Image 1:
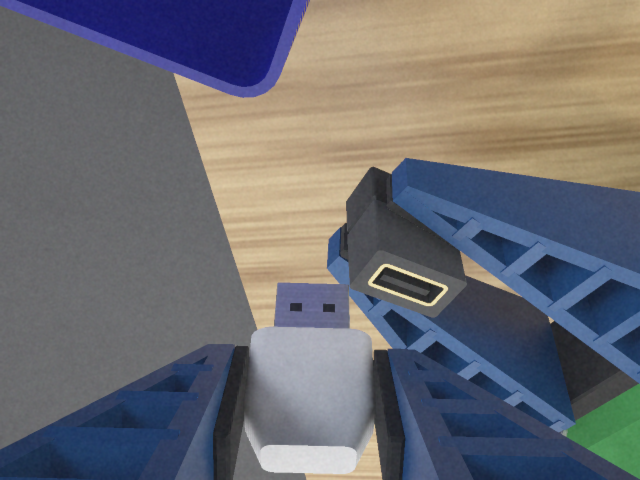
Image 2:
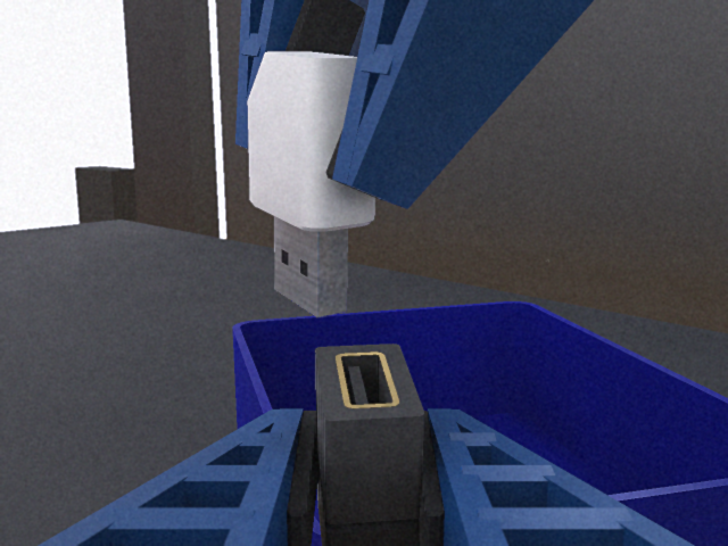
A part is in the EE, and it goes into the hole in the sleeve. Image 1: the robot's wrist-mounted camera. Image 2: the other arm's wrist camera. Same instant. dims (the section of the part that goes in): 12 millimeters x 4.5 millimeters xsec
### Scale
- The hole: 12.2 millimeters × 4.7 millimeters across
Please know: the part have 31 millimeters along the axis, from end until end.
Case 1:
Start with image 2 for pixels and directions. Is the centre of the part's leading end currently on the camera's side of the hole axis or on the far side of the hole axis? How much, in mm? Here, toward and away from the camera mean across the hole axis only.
far side, 15.4 mm
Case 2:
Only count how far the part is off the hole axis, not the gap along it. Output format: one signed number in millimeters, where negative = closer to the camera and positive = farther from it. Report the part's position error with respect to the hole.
15.4
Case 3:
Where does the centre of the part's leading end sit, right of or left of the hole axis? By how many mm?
left, 6.8 mm
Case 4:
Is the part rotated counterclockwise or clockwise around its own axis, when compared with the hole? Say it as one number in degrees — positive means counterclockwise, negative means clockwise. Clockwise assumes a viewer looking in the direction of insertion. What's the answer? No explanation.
+26
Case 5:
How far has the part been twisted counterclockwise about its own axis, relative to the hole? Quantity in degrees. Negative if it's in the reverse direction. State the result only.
+26
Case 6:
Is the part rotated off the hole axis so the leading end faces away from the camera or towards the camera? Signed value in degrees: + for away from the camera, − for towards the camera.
-2
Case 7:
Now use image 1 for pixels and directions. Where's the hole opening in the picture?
(408, 285)
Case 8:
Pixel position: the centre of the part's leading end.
(312, 291)
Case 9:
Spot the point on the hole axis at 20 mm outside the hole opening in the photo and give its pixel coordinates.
(420, 380)
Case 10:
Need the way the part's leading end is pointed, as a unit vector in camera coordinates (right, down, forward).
[0.01, -0.67, 0.74]
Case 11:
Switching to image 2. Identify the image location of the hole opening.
(365, 378)
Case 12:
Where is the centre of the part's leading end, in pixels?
(309, 301)
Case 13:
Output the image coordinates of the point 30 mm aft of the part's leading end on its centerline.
(309, 67)
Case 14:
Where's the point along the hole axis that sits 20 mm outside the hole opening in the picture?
(367, 211)
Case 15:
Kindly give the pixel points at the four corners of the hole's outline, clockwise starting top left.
(340, 356), (378, 354), (393, 403), (350, 405)
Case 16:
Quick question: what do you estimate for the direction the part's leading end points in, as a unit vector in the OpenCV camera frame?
[-0.02, 0.95, 0.31]
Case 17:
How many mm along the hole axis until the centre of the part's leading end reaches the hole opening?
3.5 mm
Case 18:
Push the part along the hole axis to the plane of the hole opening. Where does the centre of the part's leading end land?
(310, 325)
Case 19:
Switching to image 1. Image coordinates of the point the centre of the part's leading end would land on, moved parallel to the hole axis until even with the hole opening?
(312, 276)
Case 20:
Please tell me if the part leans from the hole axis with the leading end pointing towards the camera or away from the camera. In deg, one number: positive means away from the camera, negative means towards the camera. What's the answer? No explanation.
+2
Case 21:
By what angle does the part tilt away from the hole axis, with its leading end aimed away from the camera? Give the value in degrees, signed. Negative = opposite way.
+2
